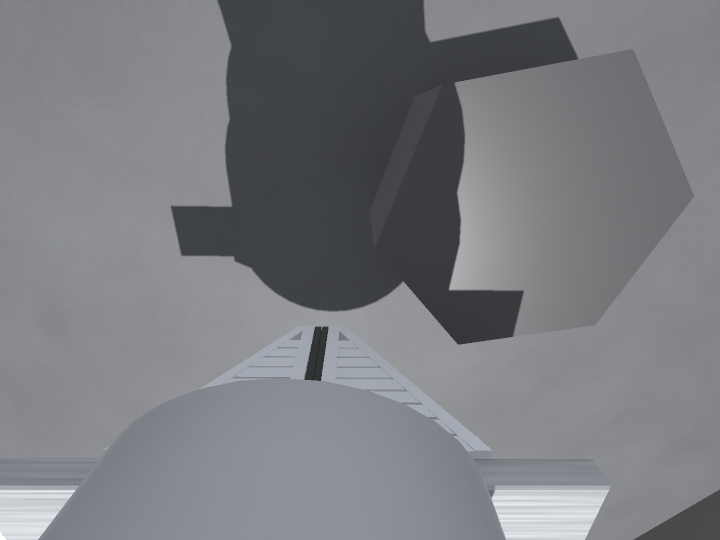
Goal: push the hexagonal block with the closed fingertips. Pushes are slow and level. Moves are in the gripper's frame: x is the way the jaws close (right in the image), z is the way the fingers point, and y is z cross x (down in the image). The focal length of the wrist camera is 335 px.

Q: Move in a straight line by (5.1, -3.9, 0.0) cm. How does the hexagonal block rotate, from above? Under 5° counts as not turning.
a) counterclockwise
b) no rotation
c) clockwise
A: b

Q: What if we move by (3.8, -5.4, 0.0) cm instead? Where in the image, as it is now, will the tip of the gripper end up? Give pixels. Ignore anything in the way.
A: (459, 181)

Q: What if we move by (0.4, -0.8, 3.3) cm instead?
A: (339, 282)
